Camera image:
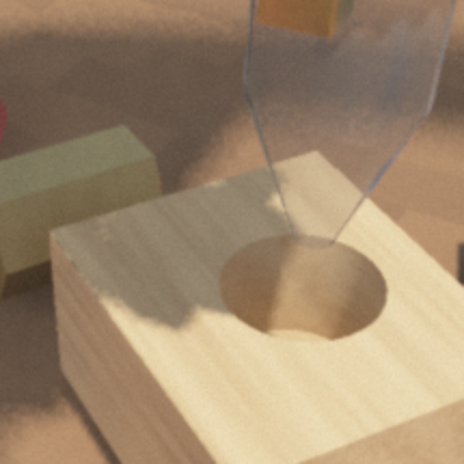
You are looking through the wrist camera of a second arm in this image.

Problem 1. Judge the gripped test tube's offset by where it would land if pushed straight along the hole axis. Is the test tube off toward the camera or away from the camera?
toward the camera

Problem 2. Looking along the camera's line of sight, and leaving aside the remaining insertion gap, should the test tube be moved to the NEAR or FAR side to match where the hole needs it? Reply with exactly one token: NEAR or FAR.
FAR
